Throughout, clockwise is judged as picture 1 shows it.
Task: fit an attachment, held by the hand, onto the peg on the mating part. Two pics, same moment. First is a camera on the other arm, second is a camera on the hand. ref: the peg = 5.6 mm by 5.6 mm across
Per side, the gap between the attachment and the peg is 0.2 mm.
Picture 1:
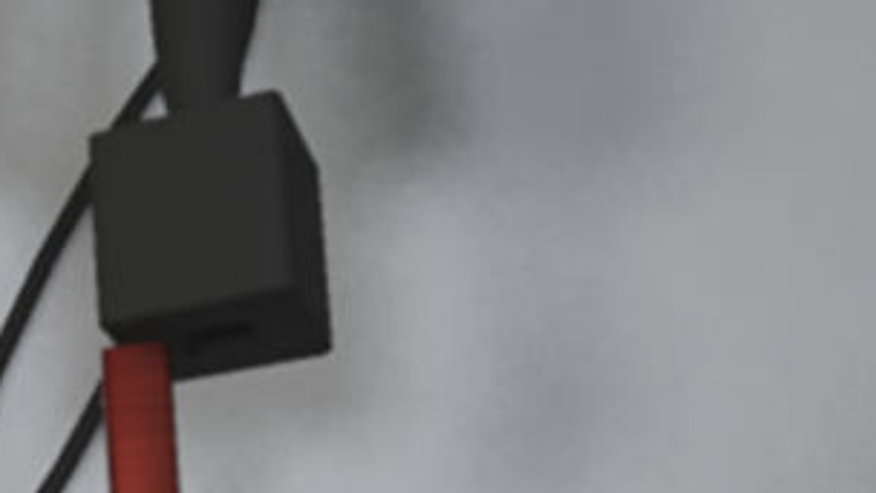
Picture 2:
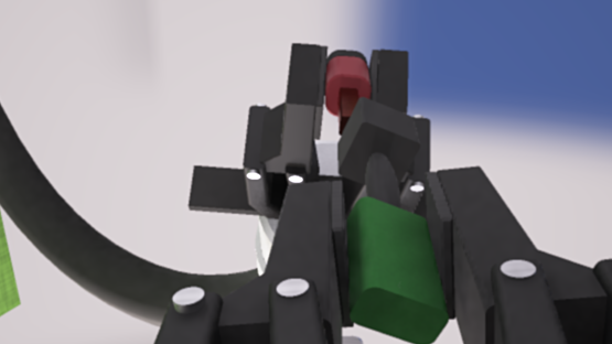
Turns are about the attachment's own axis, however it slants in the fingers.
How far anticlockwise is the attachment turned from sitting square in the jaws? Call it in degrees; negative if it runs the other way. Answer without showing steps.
29
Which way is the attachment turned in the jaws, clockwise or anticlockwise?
Anticlockwise
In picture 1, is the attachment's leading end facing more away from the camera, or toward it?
Toward
